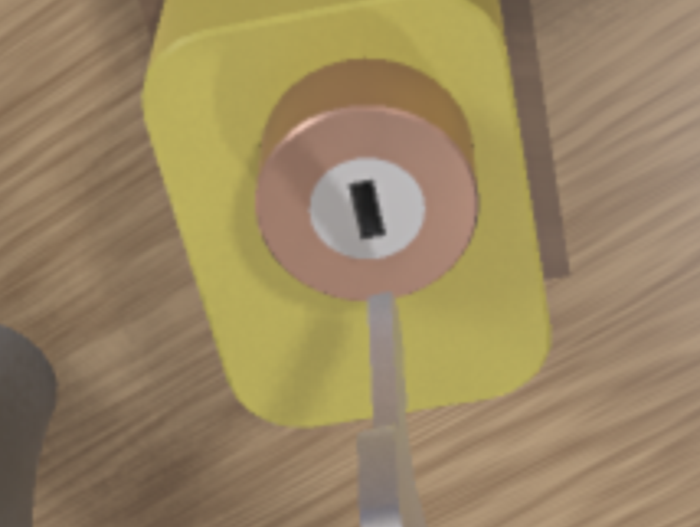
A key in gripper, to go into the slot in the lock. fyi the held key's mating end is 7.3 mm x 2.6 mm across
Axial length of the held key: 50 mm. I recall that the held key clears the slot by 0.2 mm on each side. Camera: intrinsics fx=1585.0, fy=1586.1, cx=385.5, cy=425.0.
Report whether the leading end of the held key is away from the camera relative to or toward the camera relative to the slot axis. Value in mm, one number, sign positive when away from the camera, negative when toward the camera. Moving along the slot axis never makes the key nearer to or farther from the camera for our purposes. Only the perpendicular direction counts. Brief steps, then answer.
Tip at [385, 305], slot at [367, 209]
Gap along the axis ≈ 6.1 mm
Pushed straight in, it lands at [384, 277]
Its miss has a component of 67.7 px away from the camera
Scale that way ≈ 7.31 px/mm
Offset = 67.7 / 7.31 = 9.3 mm
=> 9.3
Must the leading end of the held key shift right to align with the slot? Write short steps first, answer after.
Tip at [385, 305], slot at [367, 209]
Gap along the axis ≈ 6.1 mm
Pushed straight in, it lands at [384, 277]
Its miss has a component of 17.3 px right
Scale that way ≈ 8.5 px/mm
Offset = 17.3 / 8.5 = 2.0 mm
=> No
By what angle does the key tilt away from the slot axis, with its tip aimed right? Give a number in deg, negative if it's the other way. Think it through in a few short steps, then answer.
Tip at [385, 305]
30 mm back along its center line: [394, 468]
If it were straight, that would be at [387, 469]
The difference has a component of 7.2 px right
At about 9.86 px/mm, that's 7.2 / 9.86 = 0.7 mm
Its rear end leans asin(0.7 / 30) = 1° that way, so its tip points left
=> -1
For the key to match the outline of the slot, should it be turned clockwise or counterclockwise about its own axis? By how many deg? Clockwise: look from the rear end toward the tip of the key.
Clockwise, 2°
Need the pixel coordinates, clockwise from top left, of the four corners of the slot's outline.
[347, 183], [373, 178], [386, 235], [361, 240]
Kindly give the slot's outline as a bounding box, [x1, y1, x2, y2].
[347, 178, 386, 240]
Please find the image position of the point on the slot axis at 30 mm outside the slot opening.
[366, 360]
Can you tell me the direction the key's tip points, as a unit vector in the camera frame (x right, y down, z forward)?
[-0.03, -0.61, 0.79]
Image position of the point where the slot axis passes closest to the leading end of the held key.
[367, 237]
